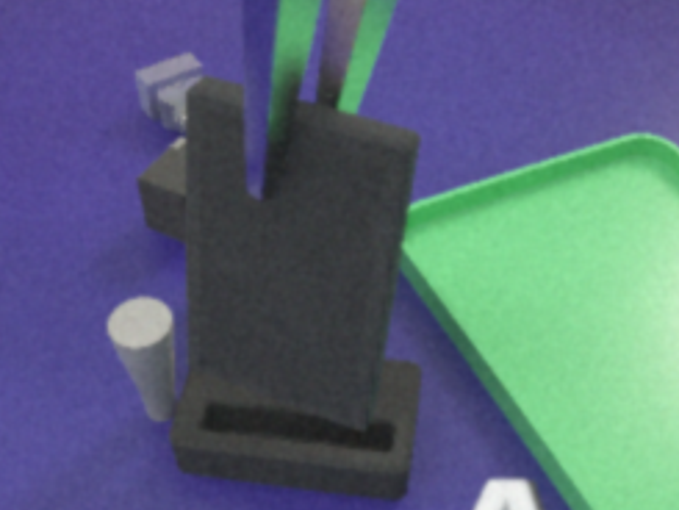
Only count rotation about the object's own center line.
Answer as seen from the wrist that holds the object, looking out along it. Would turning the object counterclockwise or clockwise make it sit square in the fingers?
clockwise

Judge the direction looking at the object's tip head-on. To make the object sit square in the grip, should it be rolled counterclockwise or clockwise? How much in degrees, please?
21° counterclockwise

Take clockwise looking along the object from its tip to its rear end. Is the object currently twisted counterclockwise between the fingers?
no

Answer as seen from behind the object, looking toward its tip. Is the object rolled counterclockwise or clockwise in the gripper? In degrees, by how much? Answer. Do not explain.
21° counterclockwise
